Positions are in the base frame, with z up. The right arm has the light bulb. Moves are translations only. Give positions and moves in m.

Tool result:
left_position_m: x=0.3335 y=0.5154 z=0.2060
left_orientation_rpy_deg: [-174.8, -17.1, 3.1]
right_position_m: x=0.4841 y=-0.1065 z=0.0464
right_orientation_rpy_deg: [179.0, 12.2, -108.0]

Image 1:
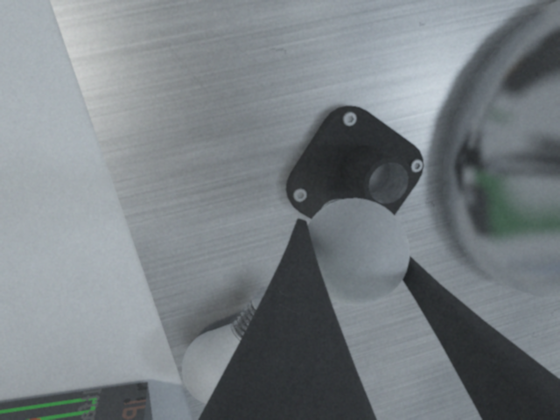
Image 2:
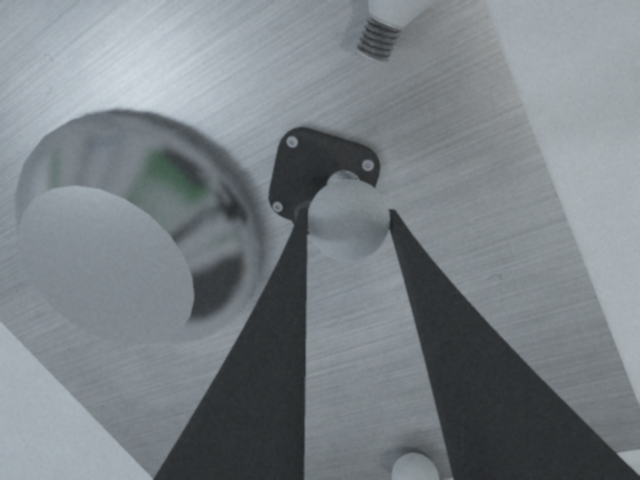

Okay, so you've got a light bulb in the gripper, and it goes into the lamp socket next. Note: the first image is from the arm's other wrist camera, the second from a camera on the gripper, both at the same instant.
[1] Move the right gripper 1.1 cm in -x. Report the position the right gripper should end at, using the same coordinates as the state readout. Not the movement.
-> x=0.4731 y=-0.1065 z=0.0464

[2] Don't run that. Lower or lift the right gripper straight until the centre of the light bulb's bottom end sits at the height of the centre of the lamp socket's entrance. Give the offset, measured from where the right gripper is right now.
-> x=0.0000 y=0.0000 z=-0.0013
